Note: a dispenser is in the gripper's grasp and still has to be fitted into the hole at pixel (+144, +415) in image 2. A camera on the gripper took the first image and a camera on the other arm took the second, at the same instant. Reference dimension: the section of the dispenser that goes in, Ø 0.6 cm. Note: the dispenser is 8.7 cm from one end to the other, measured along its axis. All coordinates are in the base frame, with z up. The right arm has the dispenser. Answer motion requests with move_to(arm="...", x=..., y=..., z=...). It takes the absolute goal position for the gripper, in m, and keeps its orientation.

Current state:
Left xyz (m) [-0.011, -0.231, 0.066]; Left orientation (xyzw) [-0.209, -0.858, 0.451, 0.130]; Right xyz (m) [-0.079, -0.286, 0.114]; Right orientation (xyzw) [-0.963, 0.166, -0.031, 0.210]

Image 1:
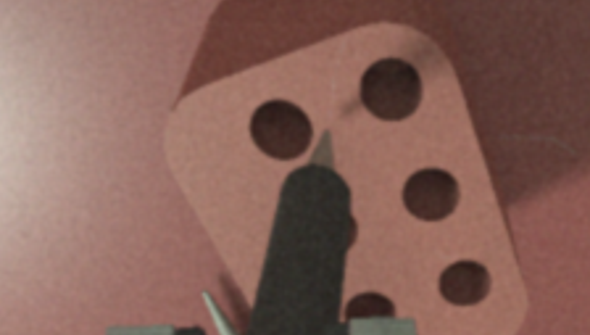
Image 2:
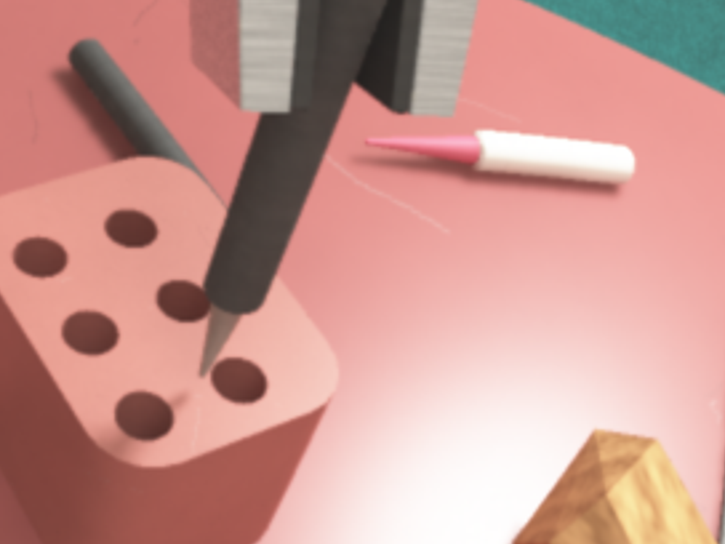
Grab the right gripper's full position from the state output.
[-0.079, -0.286, 0.114]

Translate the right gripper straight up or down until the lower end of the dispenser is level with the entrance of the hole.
move_to(arm="right", x=-0.079, y=-0.286, z=0.111)

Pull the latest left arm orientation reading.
[-0.209, -0.858, 0.451, 0.130]
